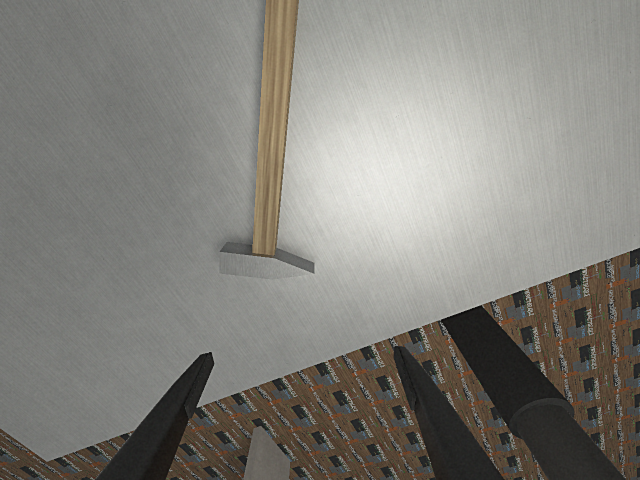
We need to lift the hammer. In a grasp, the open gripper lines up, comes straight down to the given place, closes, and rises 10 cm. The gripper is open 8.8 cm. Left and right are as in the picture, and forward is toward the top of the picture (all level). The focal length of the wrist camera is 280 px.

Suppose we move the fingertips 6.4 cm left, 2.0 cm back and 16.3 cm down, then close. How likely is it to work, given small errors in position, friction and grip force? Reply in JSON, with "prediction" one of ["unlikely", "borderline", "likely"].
{"prediction": "likely"}

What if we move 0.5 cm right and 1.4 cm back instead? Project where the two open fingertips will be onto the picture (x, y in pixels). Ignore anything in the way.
(227, 378) and (400, 372)

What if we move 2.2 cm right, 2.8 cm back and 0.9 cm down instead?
(266, 382) and (424, 376)

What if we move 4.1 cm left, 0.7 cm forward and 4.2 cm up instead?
(46, 440) and (305, 430)

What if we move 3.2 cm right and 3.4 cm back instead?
(283, 405) and (447, 399)
